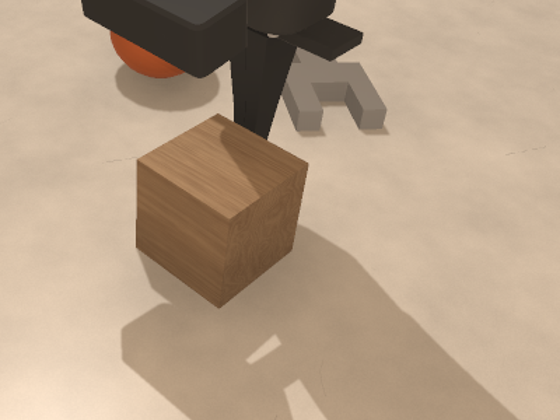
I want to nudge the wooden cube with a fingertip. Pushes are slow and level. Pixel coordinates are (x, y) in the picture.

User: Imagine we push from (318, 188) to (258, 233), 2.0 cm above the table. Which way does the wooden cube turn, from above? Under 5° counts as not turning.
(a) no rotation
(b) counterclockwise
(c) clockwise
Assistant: c
